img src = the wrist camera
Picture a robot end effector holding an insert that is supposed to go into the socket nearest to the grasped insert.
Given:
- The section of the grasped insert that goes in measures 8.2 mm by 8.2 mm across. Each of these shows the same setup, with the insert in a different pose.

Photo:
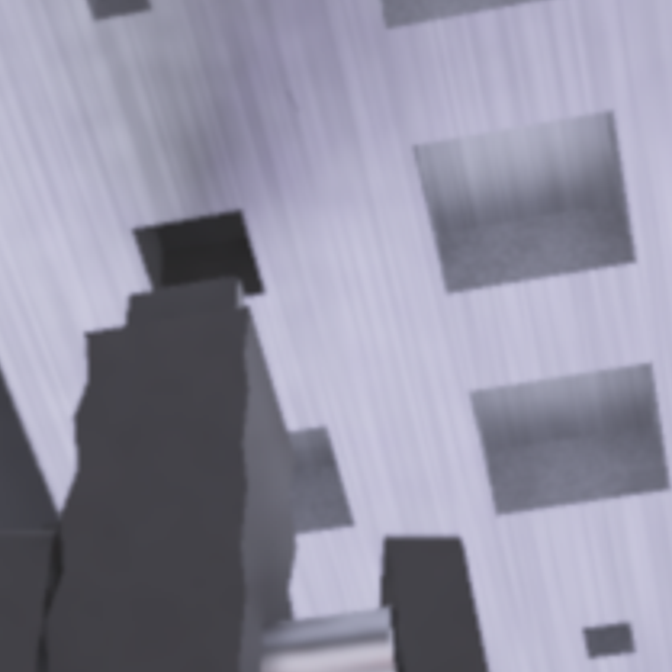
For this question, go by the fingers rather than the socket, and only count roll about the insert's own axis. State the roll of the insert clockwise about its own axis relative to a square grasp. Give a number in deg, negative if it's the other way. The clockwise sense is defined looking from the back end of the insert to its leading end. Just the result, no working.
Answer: -13.6

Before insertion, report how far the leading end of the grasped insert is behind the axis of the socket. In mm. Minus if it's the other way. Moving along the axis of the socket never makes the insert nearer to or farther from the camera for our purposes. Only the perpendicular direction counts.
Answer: 0.0

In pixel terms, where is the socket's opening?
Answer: (199,261)

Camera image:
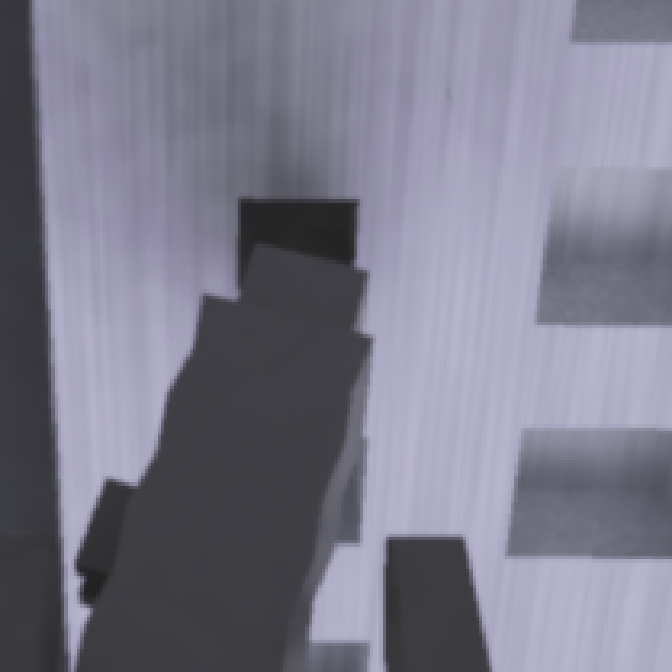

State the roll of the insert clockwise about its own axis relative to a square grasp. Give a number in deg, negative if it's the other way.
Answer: -0.3

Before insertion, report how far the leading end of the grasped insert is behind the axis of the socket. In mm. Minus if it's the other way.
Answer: 1.2

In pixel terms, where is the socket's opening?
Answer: (296,246)

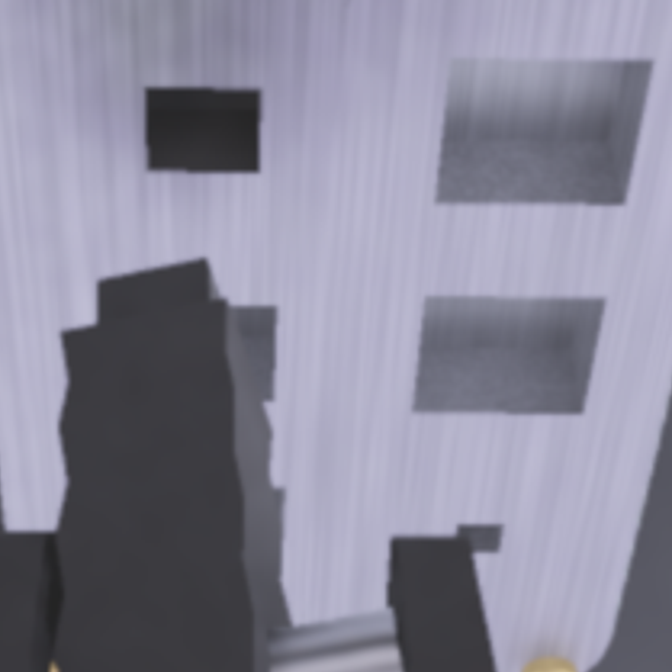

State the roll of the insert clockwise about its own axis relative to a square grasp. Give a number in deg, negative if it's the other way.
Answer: -13.2

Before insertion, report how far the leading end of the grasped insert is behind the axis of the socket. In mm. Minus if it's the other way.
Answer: 7.7

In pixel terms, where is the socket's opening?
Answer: (203,131)

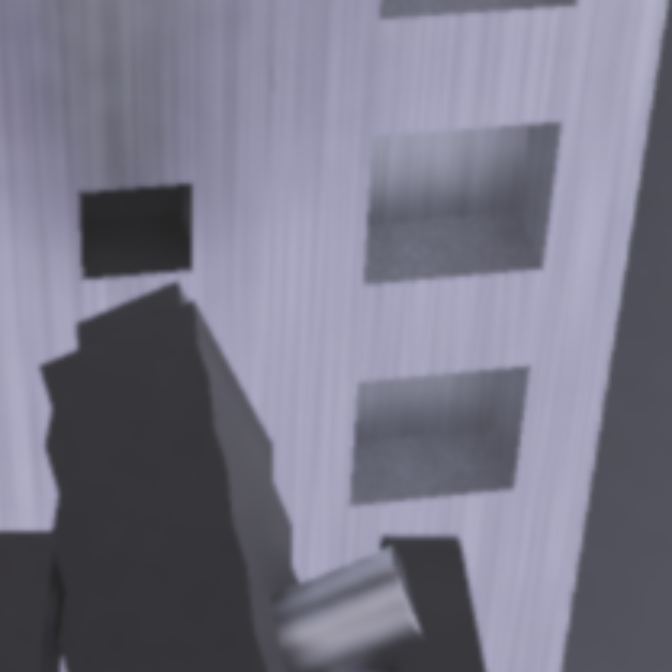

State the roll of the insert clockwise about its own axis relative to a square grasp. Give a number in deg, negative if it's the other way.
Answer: -22.7

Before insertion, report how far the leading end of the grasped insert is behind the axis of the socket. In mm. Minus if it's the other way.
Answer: 4.0

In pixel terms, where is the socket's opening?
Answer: (136,232)

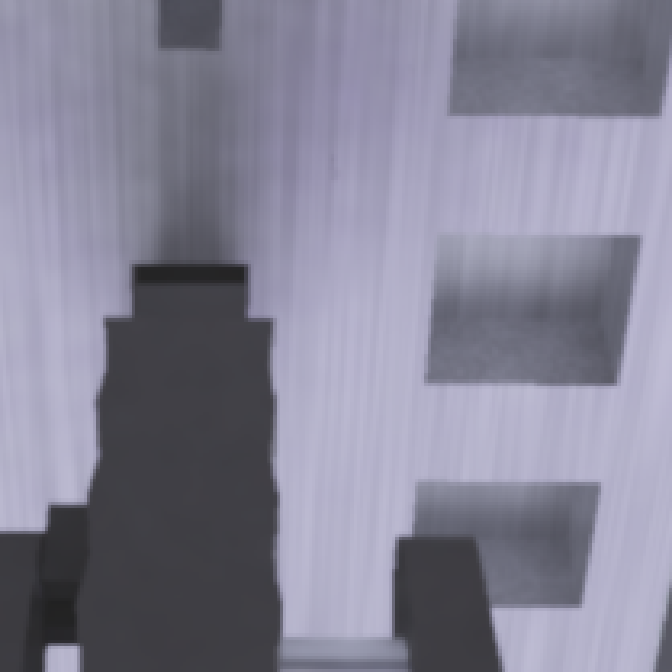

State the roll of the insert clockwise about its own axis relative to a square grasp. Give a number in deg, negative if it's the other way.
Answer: 0.0

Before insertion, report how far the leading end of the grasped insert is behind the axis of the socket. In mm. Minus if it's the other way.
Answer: 0.0

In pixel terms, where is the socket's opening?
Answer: (189,308)

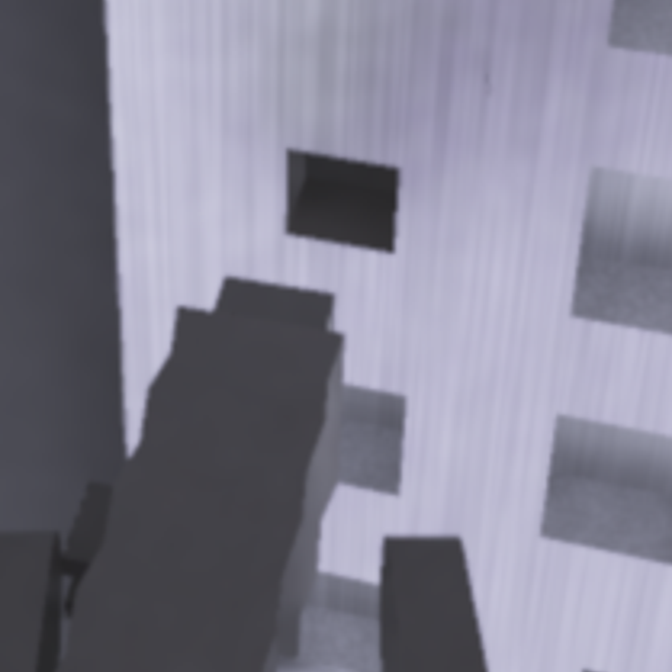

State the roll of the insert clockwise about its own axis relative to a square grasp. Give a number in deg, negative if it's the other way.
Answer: -0.3

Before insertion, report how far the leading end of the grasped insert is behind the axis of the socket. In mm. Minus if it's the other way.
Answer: 4.4

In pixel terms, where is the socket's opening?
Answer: (341,201)

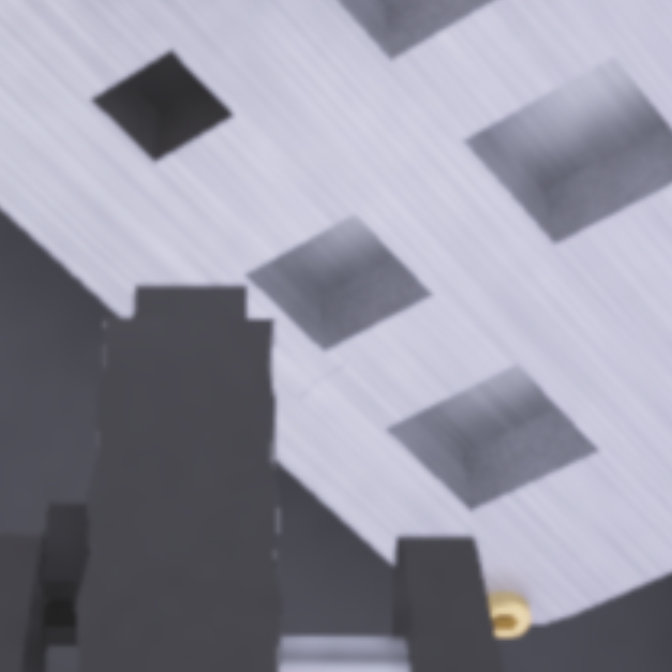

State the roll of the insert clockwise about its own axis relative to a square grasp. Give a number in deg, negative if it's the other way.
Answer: 0.0

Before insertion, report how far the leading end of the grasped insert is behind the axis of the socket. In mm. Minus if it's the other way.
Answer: 2.8

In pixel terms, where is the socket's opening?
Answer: (162,107)

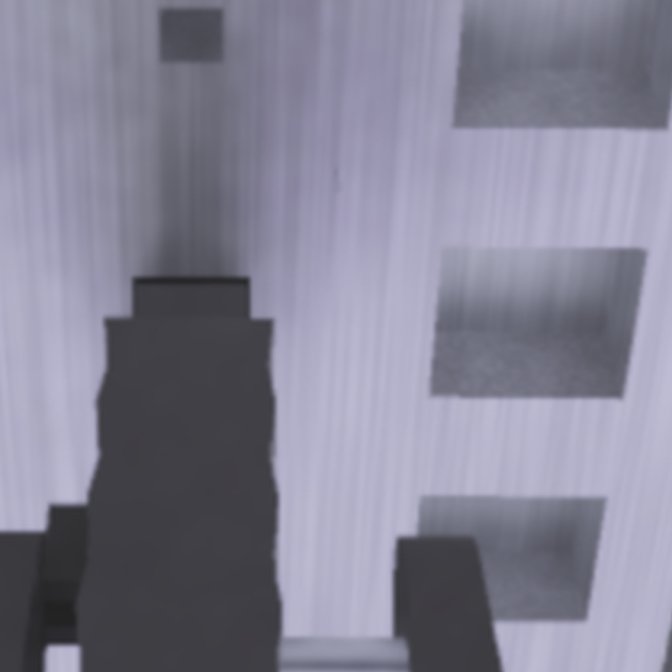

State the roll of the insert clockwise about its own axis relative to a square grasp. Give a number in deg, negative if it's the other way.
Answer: 0.0

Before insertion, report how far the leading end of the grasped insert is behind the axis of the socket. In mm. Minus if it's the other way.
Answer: 0.0

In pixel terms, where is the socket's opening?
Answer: (191,321)
